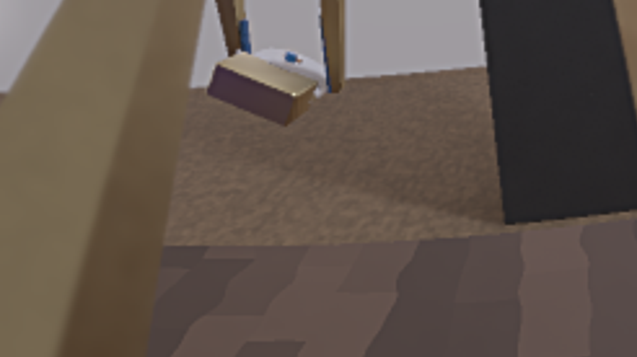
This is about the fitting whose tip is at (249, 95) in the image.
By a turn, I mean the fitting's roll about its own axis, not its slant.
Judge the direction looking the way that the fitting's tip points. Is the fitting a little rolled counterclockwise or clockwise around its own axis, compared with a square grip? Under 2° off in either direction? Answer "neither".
Counterclockwise
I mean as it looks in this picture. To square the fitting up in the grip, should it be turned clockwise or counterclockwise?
Counterclockwise
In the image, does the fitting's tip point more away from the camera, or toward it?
Toward
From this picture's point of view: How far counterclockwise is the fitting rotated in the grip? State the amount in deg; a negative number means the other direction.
-25.8
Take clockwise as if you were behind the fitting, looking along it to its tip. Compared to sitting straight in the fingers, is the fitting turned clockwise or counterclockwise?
Counterclockwise
